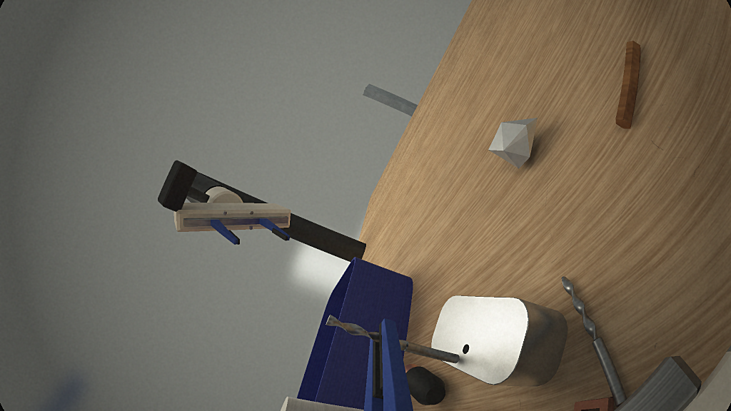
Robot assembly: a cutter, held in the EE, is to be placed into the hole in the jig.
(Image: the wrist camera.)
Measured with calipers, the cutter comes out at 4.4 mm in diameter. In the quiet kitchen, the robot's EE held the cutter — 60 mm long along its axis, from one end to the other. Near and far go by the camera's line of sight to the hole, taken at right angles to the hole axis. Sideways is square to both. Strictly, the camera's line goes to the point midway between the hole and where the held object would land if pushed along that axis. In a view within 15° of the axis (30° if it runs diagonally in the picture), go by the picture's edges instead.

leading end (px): (457, 359)
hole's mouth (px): (465, 349)
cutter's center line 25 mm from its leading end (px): (409, 347)
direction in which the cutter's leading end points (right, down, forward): [0.91, 0.41, 0.09]
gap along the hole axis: 0.2 mm
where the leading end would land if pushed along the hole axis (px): (457, 359)
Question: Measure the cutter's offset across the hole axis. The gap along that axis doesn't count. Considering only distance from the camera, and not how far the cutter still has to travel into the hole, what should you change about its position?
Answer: Move it closer to the camera
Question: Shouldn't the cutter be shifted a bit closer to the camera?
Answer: Yes
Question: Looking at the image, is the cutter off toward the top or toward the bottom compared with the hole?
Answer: It's off toward the bottom of the image.
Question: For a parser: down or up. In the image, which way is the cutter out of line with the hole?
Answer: down
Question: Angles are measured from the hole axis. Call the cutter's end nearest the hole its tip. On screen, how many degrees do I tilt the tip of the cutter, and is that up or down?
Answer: 1.9°, up
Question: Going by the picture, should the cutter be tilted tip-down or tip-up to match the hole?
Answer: tip-up
